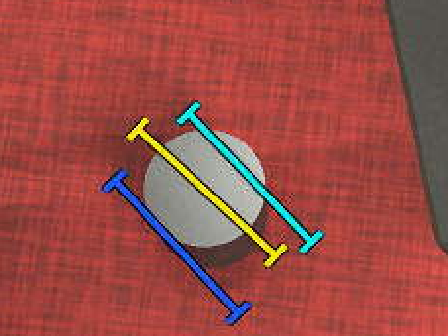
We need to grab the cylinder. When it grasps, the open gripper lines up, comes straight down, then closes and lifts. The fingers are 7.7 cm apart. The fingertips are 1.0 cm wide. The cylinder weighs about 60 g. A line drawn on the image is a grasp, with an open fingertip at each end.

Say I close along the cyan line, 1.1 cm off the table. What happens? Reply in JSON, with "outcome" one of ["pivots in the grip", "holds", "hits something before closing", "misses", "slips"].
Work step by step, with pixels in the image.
Open fingertips: (188, 113) and (311, 242)
Way in: clear.
The fingers overlap it by 2.6 cm from their tips.
They meet a corner or a slope.
That's too steep for friction to hold.
Answer: {"outcome": "slips"}
